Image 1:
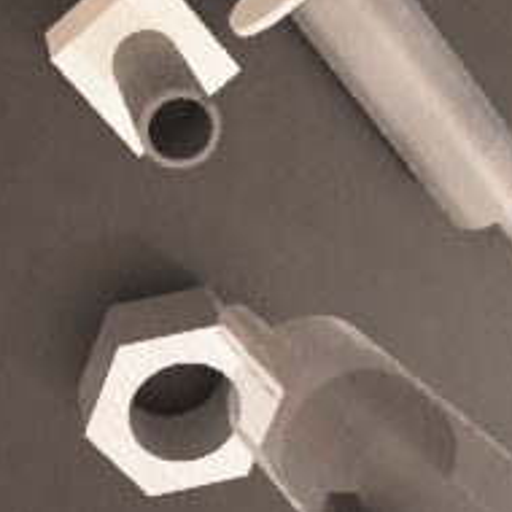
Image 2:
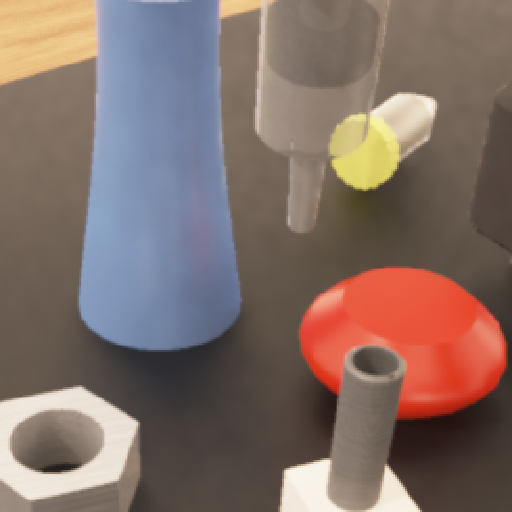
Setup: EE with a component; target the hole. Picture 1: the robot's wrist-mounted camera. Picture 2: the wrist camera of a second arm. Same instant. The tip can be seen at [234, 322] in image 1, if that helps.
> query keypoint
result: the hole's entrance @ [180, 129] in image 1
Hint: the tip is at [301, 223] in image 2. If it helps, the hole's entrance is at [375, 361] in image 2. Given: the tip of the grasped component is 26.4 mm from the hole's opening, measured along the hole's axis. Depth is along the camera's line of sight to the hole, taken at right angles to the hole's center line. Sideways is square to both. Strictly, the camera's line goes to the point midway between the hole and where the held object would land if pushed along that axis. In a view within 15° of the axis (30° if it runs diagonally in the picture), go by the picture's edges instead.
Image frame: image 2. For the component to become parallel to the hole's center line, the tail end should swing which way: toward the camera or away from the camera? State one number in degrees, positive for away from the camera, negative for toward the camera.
11.2
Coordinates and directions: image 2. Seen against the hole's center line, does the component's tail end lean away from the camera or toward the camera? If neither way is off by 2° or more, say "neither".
toward
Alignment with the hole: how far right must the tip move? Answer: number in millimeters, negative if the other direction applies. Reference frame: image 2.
16
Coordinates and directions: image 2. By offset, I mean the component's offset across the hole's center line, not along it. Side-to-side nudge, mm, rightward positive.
16 mm
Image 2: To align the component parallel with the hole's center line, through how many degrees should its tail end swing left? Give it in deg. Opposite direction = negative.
0.9
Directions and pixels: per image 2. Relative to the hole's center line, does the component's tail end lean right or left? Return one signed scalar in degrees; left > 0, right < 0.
-0.9
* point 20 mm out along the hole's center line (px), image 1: [206, 179]
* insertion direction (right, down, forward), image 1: [-0.14, -0.43, 0.89]
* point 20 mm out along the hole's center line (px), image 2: [391, 268]
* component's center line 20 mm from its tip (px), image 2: [312, 122]
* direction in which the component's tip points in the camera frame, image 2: [0.00, 0.61, 0.79]
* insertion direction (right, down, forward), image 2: [-0.02, 0.76, 0.65]
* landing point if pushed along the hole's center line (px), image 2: [288, 349]
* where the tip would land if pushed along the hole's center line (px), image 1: [197, 239]
